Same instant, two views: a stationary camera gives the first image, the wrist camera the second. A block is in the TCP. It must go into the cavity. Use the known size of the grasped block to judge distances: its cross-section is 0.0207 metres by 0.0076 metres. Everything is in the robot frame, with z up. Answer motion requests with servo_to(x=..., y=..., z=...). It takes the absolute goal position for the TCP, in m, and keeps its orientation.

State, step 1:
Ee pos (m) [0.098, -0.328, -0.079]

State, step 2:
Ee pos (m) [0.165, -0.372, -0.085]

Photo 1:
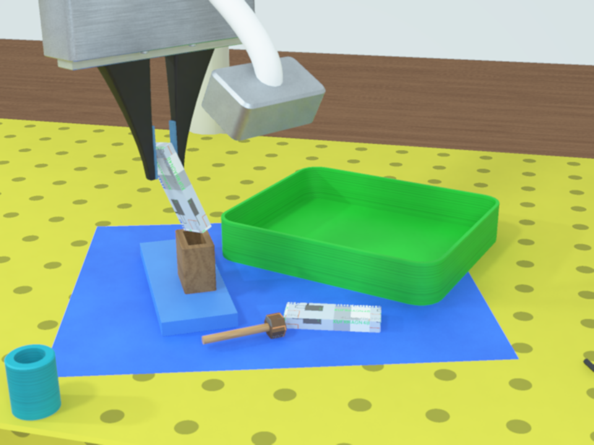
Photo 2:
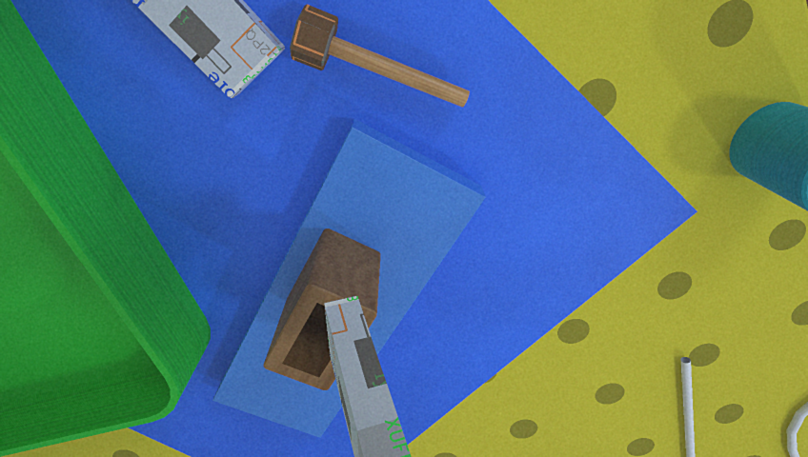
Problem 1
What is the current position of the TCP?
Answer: [0.165, -0.372, -0.085]
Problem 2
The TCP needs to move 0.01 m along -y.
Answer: servo_to(x=0.165, y=-0.382, z=-0.085)
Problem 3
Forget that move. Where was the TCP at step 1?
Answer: [0.098, -0.328, -0.079]
